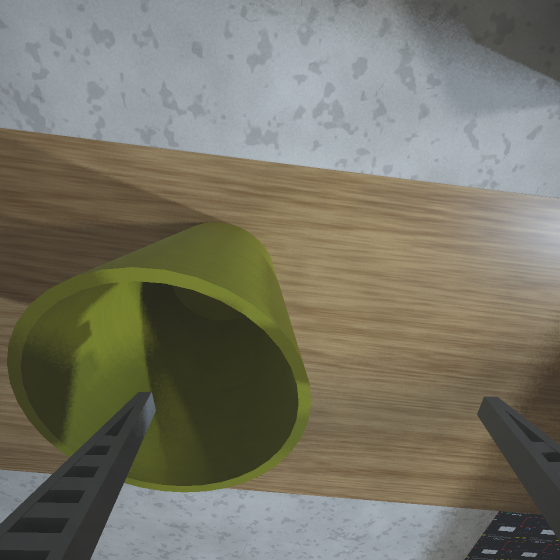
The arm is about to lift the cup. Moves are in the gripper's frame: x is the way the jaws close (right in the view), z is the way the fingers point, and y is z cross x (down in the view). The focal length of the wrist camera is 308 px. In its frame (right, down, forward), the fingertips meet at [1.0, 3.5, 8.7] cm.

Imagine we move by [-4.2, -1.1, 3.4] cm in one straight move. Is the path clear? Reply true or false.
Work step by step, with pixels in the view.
Path of the gripper's tip: [316, 403] to [193, 307]
Height above the table: 8.7 cm to 5.3 cm
After 3.1 cm, a finger hits the cup at [22, 371].
Answer: false
